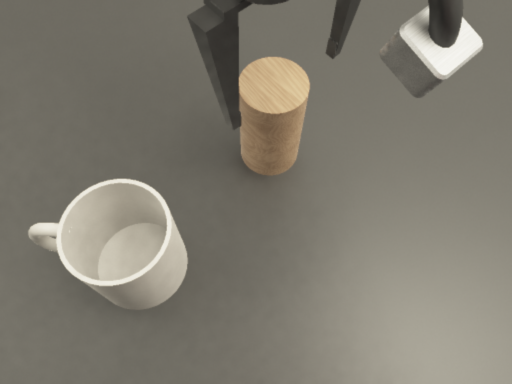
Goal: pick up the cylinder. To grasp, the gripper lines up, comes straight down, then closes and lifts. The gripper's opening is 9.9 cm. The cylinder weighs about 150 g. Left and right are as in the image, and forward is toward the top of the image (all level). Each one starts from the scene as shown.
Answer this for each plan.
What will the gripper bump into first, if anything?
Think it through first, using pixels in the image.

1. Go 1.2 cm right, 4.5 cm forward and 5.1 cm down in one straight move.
Path of the gripper's tip: [285, 88] to [293, 85]
Height above the table: 10.1 cm to 5.0 cm
After 3.1 cm, a finger hits the cylinder at [245, 118].
Answer: The cylinder

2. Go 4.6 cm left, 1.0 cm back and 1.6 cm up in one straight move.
Path of the gripper's tip: [285, 88] to [225, 83]
Height above the table: 10.1 cm to 11.7 cm
Nothing is in the way.
Answer: Nothing

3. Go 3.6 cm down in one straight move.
Path of the gripper's tip: [285, 88] to [282, 115]
Height above the table: 10.1 cm to 6.4 cm
Nothing is in the way.
Answer: Nothing

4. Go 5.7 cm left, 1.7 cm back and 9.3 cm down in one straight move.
Path of the gripper's tip: [285, 88] to [220, 164]
Height above the table: 10.1 cm to 0.8 cm
After 5.4 cm, a finger hits the cylinder at [296, 89].
Answer: The cylinder

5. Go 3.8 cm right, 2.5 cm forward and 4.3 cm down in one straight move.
Path of the gripper's tip: [285, 88] to [323, 98]
Height above the table: 10.1 cm to 5.7 cm
After 2.6 cm, a finger hits the cylinder at [255, 109].
Answer: The cylinder
